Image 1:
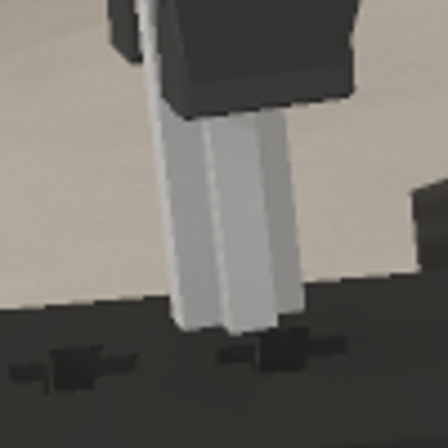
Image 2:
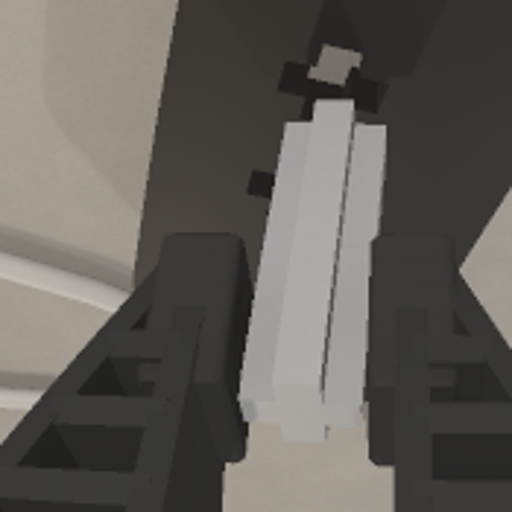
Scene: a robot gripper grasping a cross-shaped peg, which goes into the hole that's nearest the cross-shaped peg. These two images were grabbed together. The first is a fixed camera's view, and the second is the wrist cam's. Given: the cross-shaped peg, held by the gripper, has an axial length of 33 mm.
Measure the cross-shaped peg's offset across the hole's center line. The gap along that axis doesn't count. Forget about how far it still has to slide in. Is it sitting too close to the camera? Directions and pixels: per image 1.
Yes
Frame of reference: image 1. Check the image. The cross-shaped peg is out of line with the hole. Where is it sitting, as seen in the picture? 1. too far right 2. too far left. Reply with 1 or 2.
2
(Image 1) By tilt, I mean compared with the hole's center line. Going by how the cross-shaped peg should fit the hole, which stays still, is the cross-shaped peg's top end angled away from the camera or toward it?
The top end is angled 2 degrees away from the camera.
